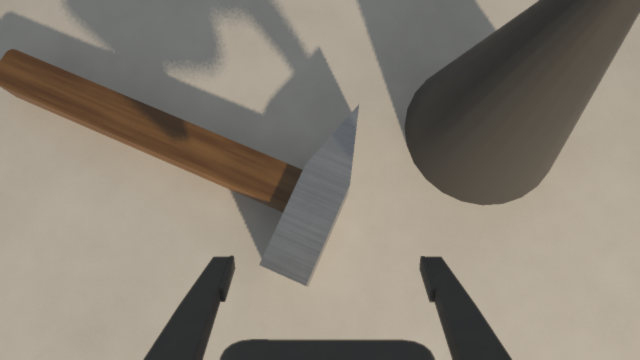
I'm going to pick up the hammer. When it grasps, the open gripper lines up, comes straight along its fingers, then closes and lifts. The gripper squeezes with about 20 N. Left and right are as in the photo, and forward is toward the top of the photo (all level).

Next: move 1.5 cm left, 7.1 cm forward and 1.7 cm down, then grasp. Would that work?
No

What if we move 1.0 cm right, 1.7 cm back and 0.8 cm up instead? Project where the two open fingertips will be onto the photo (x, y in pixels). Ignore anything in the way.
(256, 307) and (454, 308)

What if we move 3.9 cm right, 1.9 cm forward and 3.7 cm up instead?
(333, 194) and (559, 194)

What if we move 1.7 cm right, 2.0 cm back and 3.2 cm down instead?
(283, 312) and (445, 312)

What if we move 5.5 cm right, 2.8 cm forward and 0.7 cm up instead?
(373, 186) and (559, 186)

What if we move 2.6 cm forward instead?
(237, 198) and (416, 198)

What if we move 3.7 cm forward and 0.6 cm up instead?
(236, 167) and (417, 166)
